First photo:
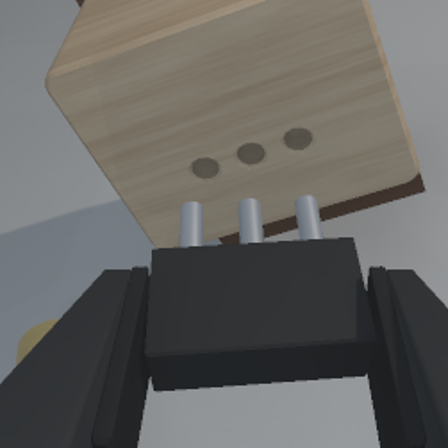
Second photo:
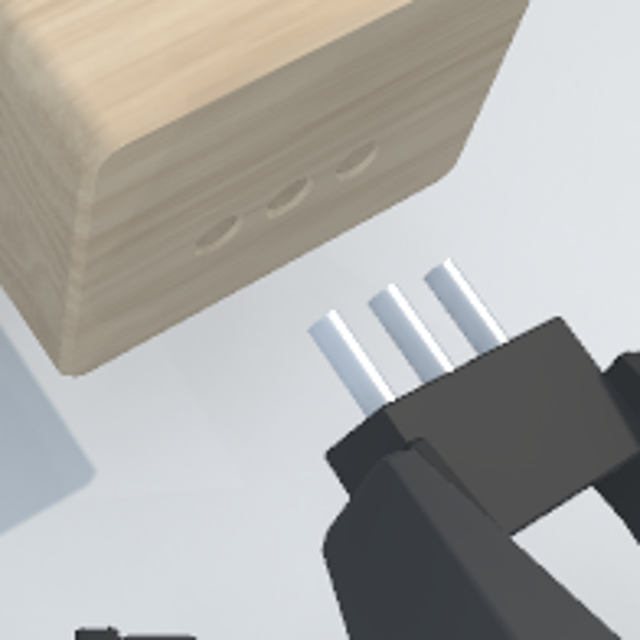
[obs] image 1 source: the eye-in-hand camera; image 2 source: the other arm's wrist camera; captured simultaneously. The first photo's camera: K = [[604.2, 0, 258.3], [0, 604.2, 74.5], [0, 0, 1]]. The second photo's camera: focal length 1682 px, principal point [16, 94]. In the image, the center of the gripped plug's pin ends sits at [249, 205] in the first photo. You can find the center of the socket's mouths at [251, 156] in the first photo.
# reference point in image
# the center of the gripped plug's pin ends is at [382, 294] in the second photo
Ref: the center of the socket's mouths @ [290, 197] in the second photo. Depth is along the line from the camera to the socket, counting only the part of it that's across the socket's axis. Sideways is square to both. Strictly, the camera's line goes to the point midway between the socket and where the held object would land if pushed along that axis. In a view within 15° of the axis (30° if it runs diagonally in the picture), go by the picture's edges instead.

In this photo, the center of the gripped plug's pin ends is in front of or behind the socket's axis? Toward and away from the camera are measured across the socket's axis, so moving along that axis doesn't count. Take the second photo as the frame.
In front
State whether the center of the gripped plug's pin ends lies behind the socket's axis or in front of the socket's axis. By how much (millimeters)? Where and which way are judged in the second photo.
1.5 mm in front
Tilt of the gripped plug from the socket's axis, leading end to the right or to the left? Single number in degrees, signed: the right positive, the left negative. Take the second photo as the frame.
4
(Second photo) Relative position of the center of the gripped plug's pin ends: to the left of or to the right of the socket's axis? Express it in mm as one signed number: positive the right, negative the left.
1.0
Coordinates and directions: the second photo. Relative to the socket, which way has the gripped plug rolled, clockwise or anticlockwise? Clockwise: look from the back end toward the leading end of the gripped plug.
Clockwise
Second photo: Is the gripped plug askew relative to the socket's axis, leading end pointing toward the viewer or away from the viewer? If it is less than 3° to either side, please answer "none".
Toward
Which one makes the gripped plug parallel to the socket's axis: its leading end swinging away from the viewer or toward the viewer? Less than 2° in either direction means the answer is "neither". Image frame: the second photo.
Away
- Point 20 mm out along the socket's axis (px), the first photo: [253, 253]
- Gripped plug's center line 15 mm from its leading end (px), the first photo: [256, 304]
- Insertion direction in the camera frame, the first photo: [-0.03, -0.53, 0.85]
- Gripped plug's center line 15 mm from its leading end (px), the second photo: [485, 440]
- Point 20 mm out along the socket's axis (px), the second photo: [426, 367]
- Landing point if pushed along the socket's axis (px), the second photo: [295, 186]
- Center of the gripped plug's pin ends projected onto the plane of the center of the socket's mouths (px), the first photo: [248, 147]
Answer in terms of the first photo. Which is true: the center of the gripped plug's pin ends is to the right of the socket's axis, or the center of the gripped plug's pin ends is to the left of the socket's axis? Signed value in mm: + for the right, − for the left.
-0.5
